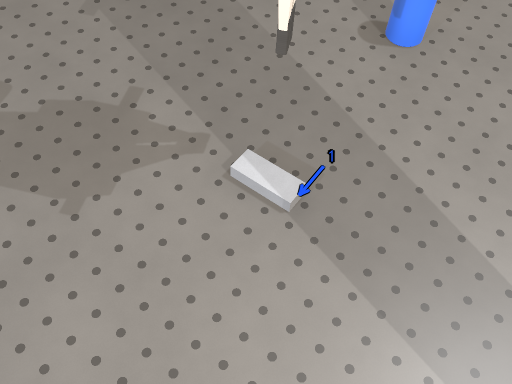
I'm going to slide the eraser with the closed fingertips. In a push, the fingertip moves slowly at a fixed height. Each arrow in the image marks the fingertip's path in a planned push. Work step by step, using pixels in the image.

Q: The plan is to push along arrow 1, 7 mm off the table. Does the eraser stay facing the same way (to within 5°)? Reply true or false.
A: Center of mass: (268, 179)
Path: (322, 167) to (300, 194)
Looking along the push, its line passes 27 mm left of the center of mass.
Pushing on the left turns it clockwise.
Answer: false
